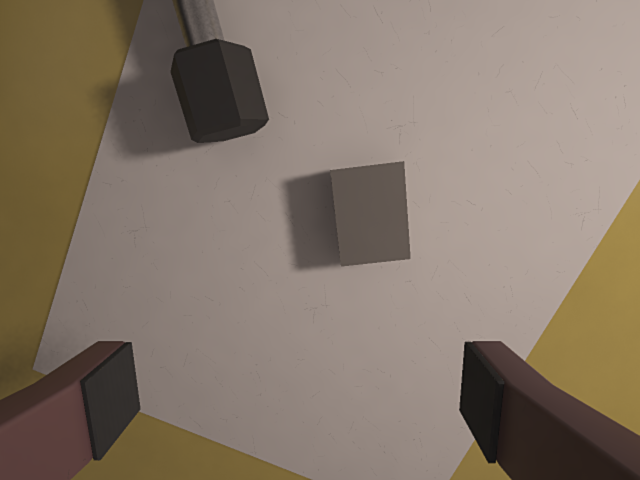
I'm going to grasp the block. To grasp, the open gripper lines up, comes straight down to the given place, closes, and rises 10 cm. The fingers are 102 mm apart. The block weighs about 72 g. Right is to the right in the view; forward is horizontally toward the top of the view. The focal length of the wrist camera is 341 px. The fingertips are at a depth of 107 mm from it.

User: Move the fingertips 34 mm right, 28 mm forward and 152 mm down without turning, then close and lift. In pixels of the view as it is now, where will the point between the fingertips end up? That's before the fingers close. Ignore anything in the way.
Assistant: (361, 219)

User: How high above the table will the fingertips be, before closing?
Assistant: 5 mm

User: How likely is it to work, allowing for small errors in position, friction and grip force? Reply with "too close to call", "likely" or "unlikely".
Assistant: likely
